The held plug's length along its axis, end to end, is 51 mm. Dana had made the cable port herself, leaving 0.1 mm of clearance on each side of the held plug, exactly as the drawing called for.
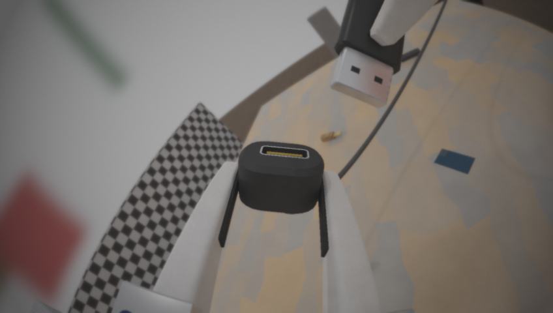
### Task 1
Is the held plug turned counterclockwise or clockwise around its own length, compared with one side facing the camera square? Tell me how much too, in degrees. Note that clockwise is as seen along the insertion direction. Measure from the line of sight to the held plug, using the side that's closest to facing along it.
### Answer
17 deg counterclockwise
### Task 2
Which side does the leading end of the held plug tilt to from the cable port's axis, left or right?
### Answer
Left
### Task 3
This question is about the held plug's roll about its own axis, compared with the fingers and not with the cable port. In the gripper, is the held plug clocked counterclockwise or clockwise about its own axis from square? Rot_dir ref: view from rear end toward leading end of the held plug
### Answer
Clockwise
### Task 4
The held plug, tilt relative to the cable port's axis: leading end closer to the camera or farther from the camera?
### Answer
Closer
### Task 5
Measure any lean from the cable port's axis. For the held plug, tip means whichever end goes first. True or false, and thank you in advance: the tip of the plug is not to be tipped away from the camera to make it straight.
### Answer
False
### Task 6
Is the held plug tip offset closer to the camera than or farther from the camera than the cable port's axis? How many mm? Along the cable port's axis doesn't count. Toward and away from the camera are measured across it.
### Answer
8.6 mm closer
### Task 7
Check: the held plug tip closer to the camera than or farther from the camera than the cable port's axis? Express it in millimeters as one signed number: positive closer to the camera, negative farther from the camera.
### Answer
8.6
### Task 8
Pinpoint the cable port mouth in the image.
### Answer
(284, 151)
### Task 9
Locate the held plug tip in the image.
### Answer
(358, 95)
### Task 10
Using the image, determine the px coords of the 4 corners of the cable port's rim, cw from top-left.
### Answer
(263, 146), (306, 150), (307, 158), (261, 153)
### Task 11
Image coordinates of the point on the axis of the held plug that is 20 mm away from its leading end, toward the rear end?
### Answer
(372, 34)
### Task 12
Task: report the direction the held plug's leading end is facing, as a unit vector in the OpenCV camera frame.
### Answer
[-0.32, 0.95, -0.03]
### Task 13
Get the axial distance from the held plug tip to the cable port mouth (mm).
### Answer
23.1
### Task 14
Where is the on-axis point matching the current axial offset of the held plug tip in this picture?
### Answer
(291, 80)
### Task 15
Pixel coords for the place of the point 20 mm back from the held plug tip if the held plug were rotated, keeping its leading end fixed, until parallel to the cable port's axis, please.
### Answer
(370, 17)
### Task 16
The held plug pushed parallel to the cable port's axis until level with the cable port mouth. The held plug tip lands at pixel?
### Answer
(341, 175)
